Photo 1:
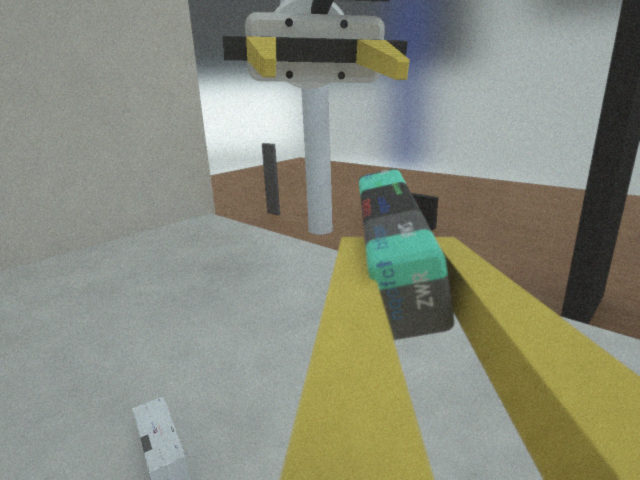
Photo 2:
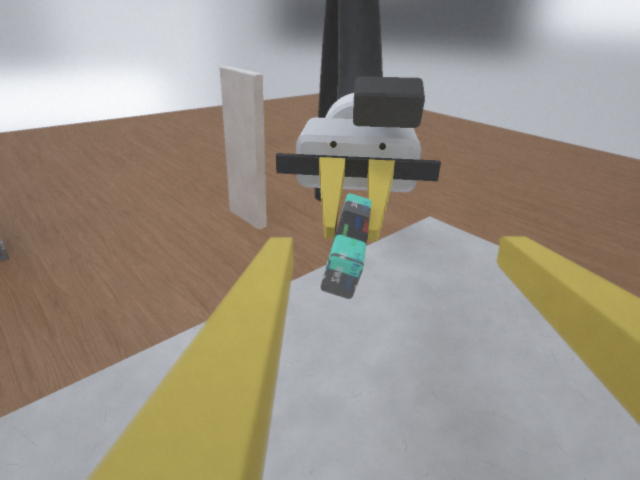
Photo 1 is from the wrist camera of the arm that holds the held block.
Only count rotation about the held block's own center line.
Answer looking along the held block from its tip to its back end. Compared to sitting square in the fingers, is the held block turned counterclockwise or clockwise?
clockwise
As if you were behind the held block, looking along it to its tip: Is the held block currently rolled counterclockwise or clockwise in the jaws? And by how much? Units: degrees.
14 degrees counterclockwise
